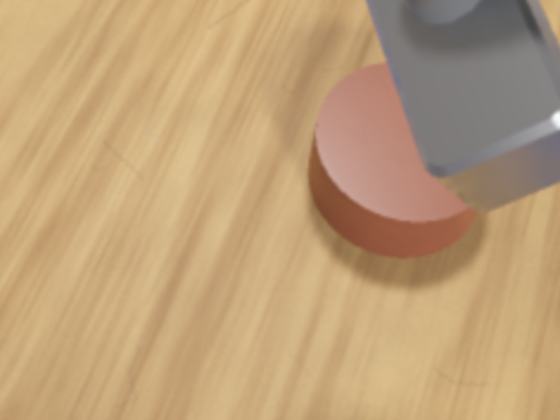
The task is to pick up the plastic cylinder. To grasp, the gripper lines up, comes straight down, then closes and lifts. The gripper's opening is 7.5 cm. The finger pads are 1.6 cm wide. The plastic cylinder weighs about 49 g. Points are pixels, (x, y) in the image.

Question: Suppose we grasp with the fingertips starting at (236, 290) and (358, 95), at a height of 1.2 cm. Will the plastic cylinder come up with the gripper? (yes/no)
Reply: no
